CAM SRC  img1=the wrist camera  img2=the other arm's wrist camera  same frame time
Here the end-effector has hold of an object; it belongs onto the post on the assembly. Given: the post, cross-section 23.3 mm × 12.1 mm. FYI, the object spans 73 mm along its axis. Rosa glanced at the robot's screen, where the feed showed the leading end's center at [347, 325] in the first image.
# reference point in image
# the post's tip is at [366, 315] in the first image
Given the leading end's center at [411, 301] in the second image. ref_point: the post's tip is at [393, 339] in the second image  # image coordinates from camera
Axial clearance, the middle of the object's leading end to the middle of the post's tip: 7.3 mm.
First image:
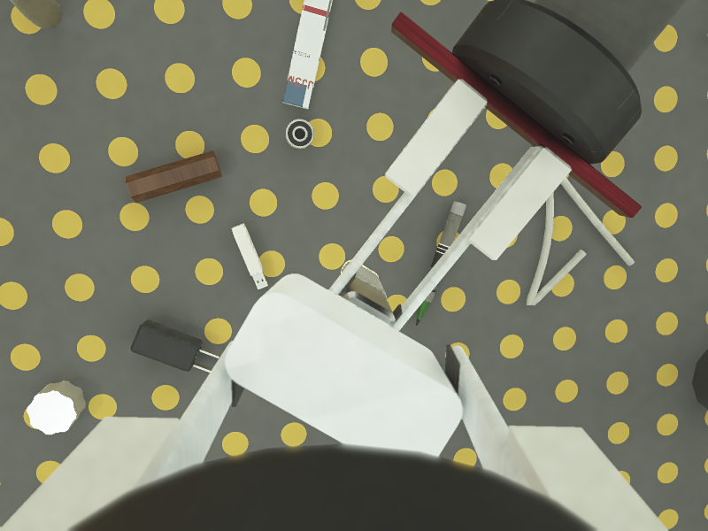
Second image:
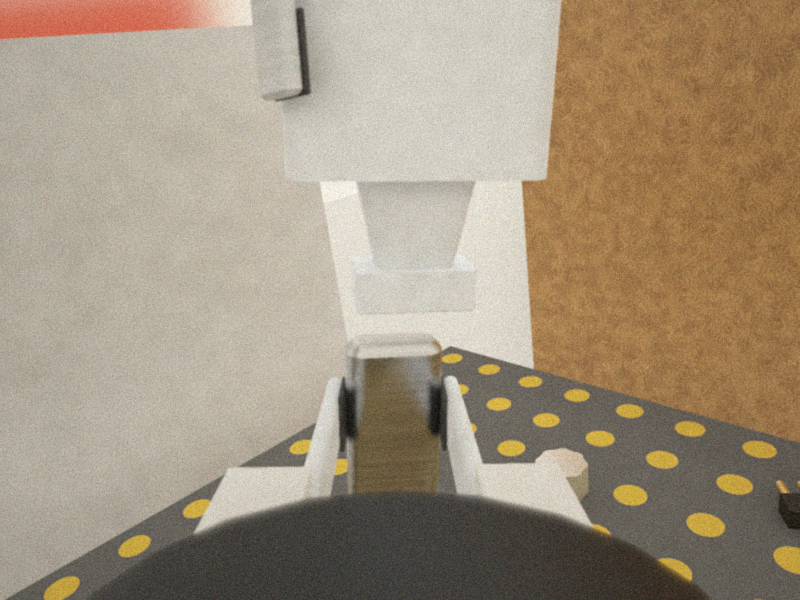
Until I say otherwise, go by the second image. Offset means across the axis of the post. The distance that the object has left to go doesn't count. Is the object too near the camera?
No
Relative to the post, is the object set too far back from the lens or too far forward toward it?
Too far back from the lens, 6.6 mm.
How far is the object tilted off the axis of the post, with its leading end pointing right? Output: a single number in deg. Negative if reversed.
0
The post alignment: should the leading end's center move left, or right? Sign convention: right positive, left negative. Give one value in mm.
-4.4
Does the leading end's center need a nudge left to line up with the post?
Yes
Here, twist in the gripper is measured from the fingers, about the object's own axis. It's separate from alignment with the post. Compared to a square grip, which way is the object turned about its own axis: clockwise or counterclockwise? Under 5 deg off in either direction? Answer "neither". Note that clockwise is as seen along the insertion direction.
Clockwise
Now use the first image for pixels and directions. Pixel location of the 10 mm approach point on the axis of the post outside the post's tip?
[367, 321]
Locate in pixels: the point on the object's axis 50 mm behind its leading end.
[345, 361]
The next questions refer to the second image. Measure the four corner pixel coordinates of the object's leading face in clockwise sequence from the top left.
[352, 293], [459, 289], [475, 311], [357, 315]
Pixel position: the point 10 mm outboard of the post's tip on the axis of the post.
[393, 299]
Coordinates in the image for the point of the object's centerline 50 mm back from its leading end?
[415, 87]
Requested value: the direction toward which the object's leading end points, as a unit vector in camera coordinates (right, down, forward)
[-0.01, 0.95, 0.31]
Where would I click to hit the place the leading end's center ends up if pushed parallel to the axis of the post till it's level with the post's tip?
[411, 329]
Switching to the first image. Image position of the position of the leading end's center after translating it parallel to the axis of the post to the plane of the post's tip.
[347, 322]
